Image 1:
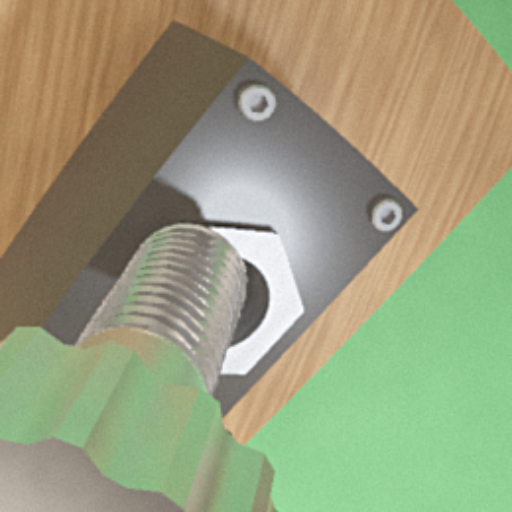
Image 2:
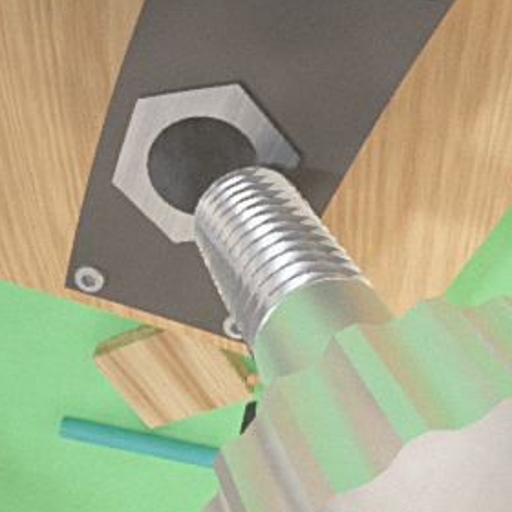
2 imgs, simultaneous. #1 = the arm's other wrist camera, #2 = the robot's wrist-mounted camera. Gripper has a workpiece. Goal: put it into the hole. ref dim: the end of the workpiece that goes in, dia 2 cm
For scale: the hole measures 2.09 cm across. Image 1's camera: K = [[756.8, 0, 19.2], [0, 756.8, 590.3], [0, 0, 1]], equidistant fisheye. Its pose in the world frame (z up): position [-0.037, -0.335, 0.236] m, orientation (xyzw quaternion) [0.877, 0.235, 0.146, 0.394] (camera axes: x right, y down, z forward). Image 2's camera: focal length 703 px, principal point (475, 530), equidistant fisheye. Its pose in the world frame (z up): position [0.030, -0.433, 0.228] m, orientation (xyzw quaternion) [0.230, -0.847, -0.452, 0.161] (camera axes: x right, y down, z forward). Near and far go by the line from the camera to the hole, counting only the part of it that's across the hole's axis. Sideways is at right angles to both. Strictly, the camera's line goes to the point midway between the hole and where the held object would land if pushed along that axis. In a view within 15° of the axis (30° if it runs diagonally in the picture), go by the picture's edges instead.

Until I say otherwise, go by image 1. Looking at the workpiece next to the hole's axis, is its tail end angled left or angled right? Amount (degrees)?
left, 21°
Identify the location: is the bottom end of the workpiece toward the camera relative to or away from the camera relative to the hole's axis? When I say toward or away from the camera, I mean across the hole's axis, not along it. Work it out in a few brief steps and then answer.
Image 1: tip at (192, 273), hole at (217, 304)
Image 2: tip at (245, 215), hole at (202, 168)
Let g be the gap along the axis, d the offset away from image 1's camera, and s the offset to the right in image 1
s ≈ -1.2 mm
In image 1 it looks -6.7 mm out along the axis: 0.54 g + 0.84 d + 0.01 s = -6.7
In image 2 it looks 4.6 mm out along the axis: 0.51 g - 0.28 d + 0.81 s = 4.6
Solving: g = 4.8 mm, d = -11.1 mm
Answer: toward
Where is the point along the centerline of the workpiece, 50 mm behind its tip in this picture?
(112, 437)
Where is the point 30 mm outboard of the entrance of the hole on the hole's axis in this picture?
(269, 396)
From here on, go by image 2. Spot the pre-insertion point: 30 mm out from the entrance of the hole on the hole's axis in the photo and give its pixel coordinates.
(157, 265)
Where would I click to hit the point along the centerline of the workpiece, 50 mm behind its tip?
(350, 383)
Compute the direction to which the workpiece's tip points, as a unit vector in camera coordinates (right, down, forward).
[-0.49, -0.73, 0.48]
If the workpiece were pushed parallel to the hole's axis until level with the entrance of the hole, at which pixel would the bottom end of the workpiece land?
(250, 202)
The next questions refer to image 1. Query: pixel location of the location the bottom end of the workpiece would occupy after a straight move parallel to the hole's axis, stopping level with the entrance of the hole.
(185, 262)
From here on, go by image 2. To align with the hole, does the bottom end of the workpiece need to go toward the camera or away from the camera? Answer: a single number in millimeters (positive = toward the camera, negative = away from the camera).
3.4
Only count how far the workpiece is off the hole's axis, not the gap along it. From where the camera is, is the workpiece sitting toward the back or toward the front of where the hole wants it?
back
